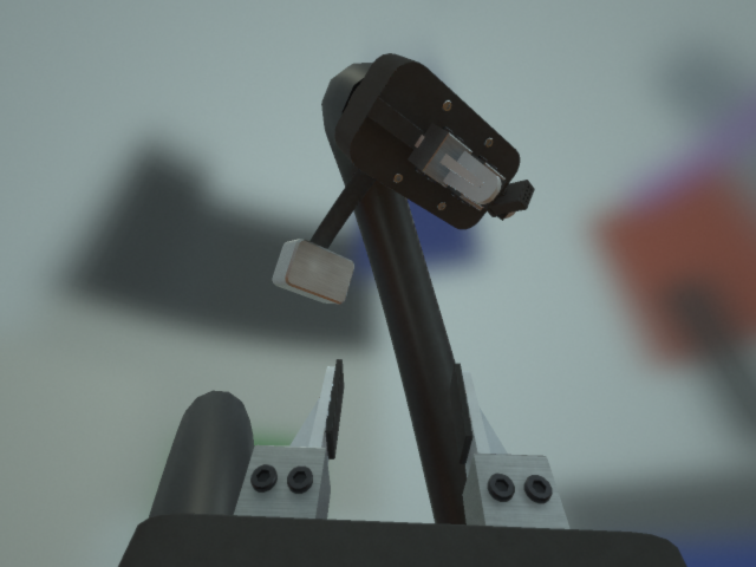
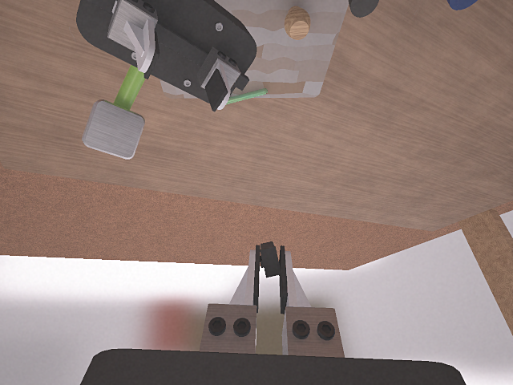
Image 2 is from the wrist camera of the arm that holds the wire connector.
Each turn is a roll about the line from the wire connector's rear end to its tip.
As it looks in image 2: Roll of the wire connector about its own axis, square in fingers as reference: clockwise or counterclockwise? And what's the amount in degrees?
Counterclockwise, 14°
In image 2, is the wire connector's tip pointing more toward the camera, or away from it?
Away
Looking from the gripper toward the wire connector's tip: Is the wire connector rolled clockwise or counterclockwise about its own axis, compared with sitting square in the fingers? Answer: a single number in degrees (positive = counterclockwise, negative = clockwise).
14
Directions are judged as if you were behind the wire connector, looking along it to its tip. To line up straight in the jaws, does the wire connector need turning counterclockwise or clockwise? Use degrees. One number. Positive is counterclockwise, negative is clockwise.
-14
